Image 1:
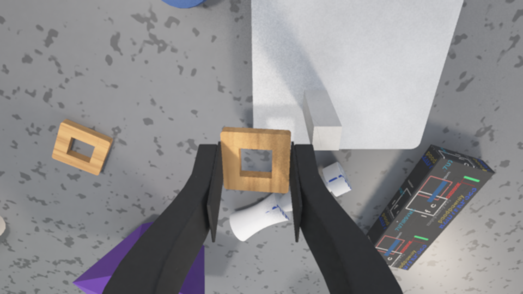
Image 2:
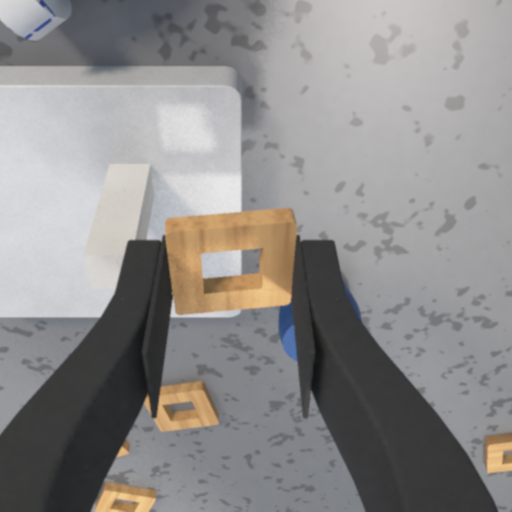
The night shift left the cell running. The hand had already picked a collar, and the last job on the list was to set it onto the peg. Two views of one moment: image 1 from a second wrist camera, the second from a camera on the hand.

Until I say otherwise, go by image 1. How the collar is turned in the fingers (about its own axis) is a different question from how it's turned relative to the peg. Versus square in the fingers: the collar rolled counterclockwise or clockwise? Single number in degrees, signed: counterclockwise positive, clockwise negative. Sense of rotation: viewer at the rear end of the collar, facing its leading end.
0

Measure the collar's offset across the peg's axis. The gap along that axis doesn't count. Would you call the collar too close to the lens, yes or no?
No

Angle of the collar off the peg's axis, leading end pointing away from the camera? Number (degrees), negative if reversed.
5

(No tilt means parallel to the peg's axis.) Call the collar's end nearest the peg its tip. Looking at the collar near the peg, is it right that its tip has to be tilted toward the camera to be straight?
Yes
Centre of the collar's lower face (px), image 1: [257, 157]
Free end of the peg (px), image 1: [326, 138]
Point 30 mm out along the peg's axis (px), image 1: [342, 186]
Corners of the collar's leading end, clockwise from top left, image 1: [222, 126], [291, 129], [288, 186], [226, 182]
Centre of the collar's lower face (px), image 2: [230, 256]
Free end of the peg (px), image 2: [111, 272]
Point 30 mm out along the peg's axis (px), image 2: [86, 379]
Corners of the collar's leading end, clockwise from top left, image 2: [164, 217], [293, 206], [286, 289], [174, 300]
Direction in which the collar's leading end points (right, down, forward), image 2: [-0.12, -0.71, 0.69]
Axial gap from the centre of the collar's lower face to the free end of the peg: 2.5 mm
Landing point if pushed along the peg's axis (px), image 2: [230, 248]
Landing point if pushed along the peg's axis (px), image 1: [257, 154]

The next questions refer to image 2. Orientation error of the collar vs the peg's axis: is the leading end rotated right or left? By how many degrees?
Left, 7°

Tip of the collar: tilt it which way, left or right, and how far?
7° to the right
